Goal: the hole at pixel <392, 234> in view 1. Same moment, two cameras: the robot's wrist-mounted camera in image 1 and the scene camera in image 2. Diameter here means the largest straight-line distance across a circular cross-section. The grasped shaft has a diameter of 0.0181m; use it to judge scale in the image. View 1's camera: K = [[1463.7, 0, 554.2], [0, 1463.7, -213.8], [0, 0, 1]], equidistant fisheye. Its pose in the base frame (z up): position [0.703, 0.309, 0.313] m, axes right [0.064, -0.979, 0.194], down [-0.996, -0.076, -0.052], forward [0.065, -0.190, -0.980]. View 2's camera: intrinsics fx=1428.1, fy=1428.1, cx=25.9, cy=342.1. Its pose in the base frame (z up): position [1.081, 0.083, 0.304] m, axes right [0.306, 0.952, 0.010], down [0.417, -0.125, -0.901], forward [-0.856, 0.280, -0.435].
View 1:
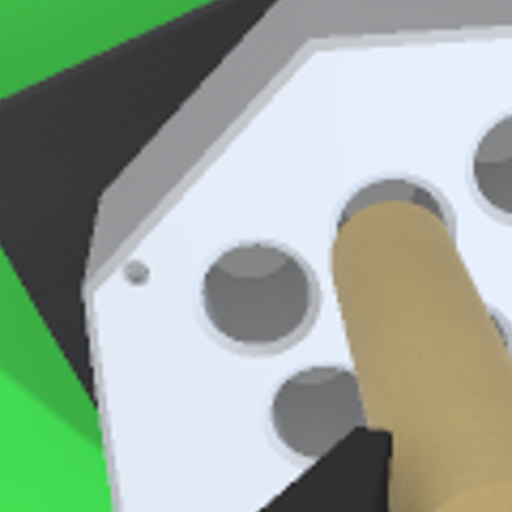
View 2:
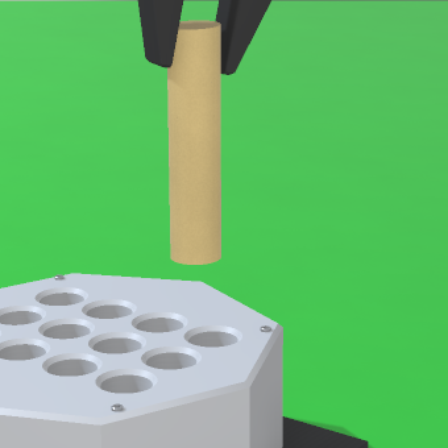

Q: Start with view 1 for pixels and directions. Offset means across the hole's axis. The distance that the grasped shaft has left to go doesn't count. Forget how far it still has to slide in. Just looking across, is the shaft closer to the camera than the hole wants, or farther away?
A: closer
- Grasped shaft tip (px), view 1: (392, 260)
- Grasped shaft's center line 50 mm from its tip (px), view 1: (448, 412)
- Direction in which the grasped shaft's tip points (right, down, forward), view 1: [-0.23, -0.04, 0.97]
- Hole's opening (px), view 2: (171, 357)
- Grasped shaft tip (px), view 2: (195, 256)
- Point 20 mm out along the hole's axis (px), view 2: (169, 307)
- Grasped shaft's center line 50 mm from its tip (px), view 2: (194, 119)
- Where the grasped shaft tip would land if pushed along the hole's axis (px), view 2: (197, 364)
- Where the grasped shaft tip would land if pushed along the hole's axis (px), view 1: (361, 174)
